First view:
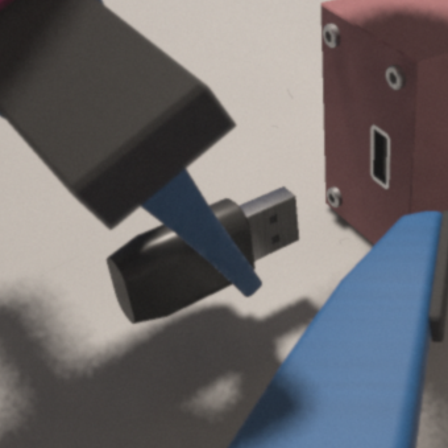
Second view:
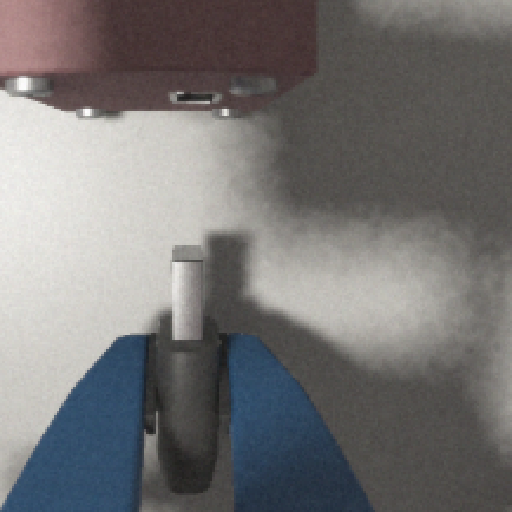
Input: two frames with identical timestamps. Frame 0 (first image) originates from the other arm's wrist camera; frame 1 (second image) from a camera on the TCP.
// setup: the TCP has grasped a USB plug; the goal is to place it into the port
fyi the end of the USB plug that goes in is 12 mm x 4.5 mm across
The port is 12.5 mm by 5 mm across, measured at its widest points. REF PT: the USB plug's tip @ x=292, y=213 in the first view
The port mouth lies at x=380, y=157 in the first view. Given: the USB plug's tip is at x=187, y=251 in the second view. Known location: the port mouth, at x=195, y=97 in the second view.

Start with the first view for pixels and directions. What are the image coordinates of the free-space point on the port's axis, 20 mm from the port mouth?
x=302, y=187
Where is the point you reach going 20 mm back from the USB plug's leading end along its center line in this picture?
x=204, y=252
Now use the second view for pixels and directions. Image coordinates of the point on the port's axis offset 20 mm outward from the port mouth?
x=193, y=243
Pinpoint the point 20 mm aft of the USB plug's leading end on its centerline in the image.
x=188, y=378
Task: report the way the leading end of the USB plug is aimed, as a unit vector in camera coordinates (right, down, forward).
[-0.02, -0.96, -0.27]
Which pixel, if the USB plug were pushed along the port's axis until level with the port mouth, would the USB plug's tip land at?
x=188, y=101
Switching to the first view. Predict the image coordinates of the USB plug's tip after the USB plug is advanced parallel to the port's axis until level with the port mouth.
x=377, y=179
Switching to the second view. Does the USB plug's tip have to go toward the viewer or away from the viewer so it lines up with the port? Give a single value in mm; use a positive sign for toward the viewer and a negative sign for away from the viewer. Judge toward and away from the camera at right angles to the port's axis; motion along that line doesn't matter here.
6
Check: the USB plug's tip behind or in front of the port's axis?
behind
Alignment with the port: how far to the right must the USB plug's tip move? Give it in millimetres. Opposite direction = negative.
1
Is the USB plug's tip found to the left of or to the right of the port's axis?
left
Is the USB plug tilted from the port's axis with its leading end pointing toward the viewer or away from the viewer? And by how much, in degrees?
2° toward
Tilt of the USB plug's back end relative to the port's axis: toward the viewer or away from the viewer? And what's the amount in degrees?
2° away
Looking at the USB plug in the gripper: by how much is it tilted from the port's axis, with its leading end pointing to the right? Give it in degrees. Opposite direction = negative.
-1
